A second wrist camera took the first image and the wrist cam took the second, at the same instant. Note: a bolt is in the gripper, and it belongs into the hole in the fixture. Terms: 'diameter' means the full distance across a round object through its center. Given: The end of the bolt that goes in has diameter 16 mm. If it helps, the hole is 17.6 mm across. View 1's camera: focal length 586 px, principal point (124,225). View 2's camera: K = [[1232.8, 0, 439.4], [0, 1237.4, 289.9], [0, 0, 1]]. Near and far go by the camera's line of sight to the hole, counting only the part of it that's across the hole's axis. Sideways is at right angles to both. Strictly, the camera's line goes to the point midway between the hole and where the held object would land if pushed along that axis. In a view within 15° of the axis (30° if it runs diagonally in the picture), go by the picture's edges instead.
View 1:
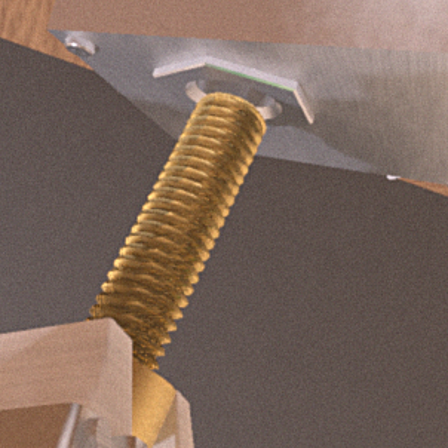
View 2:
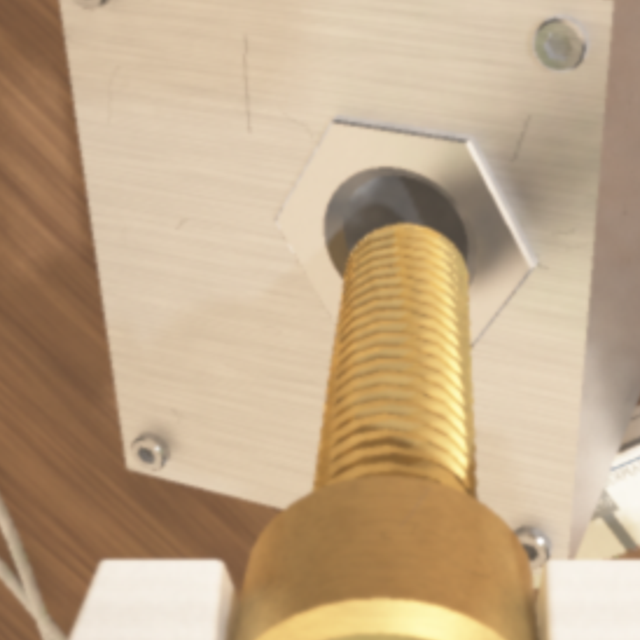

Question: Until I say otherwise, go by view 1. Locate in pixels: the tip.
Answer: (231,116)
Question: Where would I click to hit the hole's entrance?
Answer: (232,100)
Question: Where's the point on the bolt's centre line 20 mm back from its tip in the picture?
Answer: (194,192)
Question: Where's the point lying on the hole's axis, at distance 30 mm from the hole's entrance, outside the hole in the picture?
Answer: (194,232)
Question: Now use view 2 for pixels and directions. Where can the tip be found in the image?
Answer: (405,277)
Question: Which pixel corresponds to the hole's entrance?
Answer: (399,244)
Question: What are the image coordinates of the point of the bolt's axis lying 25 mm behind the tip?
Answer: (400,386)
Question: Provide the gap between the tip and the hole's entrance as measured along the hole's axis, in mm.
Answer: 4.5
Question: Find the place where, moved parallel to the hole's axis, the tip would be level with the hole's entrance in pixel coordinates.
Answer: (418,261)
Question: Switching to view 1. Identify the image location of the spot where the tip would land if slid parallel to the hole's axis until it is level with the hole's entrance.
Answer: (237,96)
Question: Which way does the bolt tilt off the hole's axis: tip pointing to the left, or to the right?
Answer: Right
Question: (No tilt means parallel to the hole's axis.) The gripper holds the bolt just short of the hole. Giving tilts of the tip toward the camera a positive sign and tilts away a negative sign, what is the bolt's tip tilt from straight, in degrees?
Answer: -18.3°
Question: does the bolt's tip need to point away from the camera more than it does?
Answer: no
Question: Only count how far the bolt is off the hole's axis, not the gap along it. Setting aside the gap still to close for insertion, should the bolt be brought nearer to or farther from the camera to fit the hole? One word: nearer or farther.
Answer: farther
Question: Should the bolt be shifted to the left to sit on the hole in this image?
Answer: Yes
